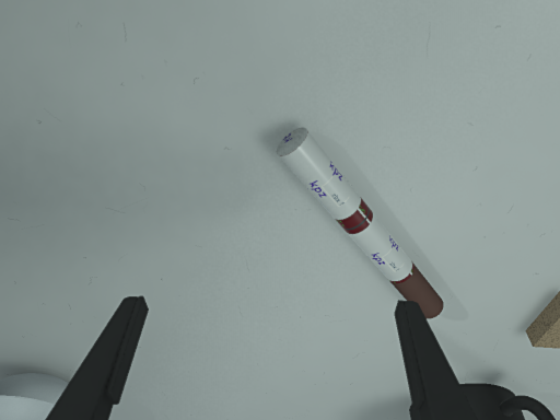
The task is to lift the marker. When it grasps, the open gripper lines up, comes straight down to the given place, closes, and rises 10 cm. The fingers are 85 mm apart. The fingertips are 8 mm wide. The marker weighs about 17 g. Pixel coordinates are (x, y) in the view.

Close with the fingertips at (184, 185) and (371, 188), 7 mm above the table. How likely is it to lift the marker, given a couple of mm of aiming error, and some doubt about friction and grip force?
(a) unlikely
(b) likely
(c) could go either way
c
